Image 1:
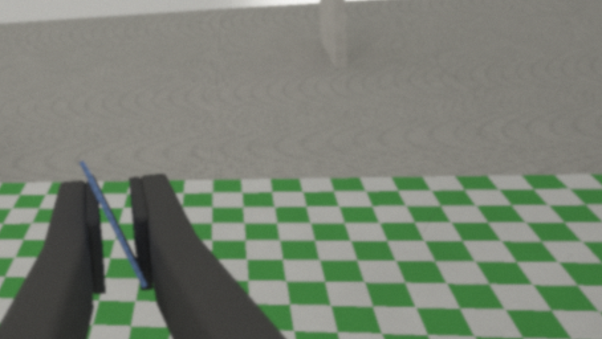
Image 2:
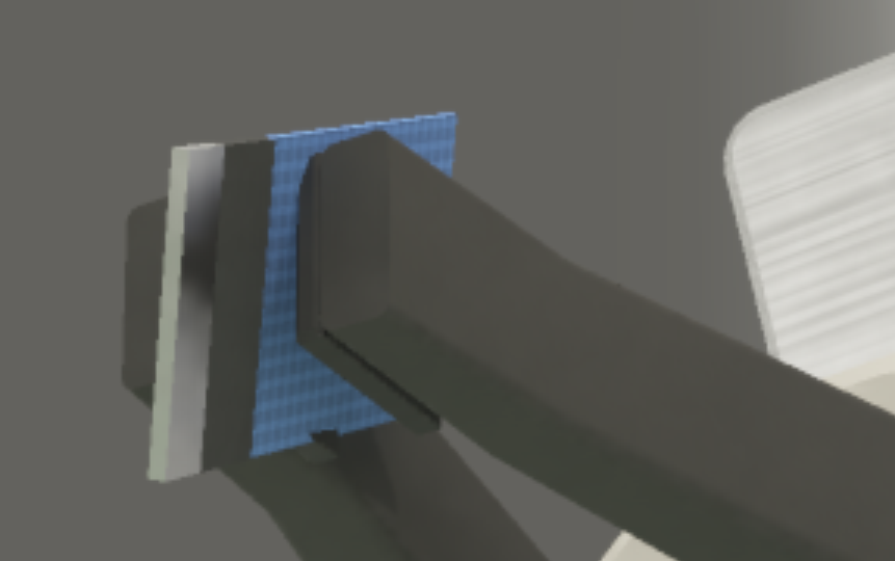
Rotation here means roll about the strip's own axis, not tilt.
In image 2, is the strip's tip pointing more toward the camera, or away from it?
toward

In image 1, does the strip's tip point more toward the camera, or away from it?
away

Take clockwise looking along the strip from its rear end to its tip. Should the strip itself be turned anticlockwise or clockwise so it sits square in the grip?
clockwise
